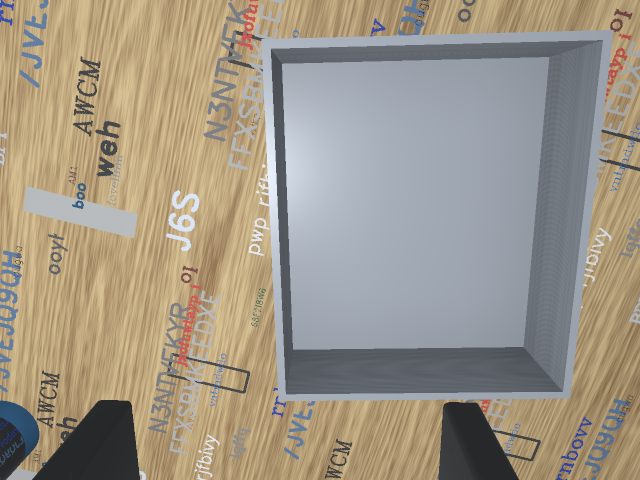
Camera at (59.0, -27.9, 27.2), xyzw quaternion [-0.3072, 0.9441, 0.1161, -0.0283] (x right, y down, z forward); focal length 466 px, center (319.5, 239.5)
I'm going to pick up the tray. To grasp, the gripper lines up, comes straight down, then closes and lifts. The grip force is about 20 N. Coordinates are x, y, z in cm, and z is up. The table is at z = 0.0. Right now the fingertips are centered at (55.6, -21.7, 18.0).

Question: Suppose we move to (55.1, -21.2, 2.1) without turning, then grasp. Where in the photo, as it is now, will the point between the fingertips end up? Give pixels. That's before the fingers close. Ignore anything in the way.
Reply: (315, 268)

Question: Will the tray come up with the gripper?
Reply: Yes

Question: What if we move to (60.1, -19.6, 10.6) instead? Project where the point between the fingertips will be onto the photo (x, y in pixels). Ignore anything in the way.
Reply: (177, 291)
